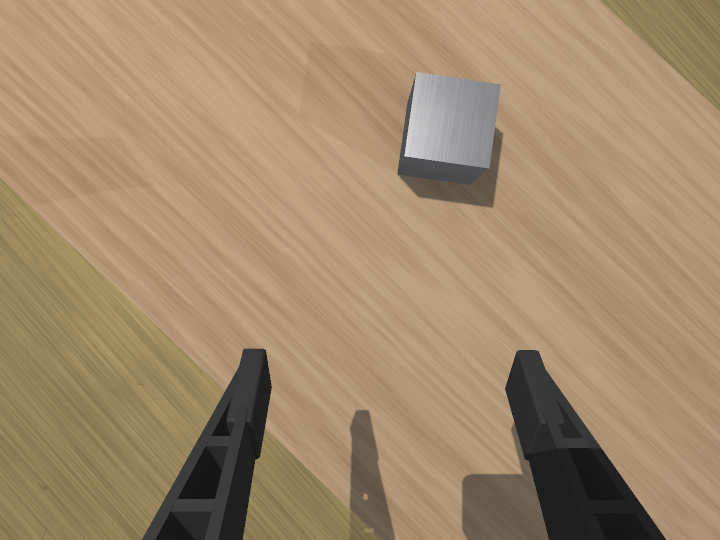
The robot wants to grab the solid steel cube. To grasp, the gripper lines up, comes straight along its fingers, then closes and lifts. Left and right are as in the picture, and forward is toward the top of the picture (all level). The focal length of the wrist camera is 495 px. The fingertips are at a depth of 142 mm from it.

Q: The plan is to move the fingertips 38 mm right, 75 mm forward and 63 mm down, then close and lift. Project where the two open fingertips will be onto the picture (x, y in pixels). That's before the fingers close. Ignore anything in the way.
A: [386, 161] and [551, 162]

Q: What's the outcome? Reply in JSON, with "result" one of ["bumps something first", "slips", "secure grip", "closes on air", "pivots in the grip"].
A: {"result": "closes on air"}
